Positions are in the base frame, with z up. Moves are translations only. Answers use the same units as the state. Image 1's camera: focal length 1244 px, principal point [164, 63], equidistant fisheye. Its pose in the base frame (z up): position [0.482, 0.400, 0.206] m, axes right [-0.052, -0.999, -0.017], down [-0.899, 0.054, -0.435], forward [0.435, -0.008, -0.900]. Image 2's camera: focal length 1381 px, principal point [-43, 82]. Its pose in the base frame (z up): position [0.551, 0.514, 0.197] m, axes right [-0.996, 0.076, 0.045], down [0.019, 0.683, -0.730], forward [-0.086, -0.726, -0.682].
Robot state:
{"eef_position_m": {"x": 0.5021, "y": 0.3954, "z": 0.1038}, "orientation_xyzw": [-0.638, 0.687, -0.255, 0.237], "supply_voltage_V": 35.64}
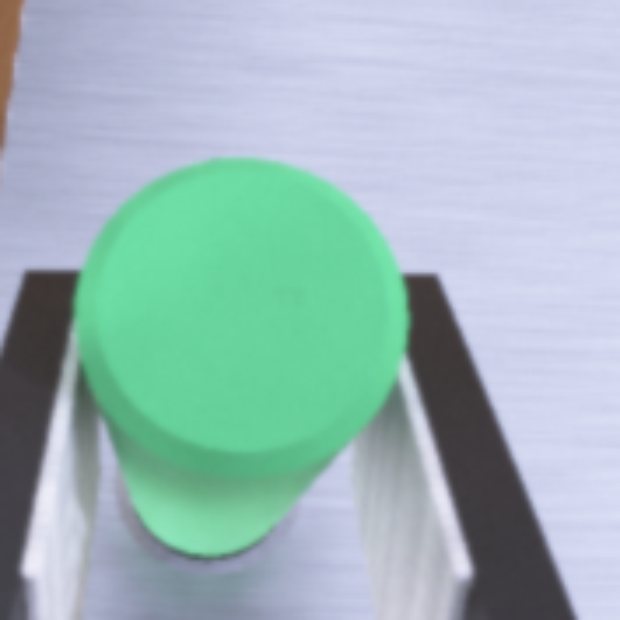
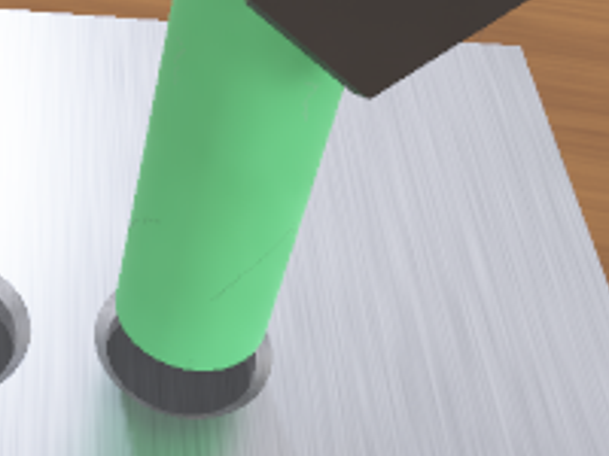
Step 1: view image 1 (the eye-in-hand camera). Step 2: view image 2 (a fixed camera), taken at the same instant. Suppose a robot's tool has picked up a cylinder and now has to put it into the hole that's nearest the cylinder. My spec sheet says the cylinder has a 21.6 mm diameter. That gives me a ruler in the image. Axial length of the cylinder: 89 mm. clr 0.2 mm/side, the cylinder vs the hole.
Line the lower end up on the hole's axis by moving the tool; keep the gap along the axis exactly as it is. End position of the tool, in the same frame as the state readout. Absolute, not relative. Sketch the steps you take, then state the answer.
Now at {"x": 0.5021, "y": 0.3954, "z": 0.1038}
Move by {"x": -0.0001, "y": 0.0000, "z": 0.0000}
x: 0.5021 - 0.0001 = 0.5020
y: 0.3954 + 0.0000 = 0.3954
z: 0.1038 + 0.0000 = 0.1038
Answer: {"x": 0.5020, "y": 0.3954, "z": 0.1038}
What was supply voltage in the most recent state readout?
35.64 V
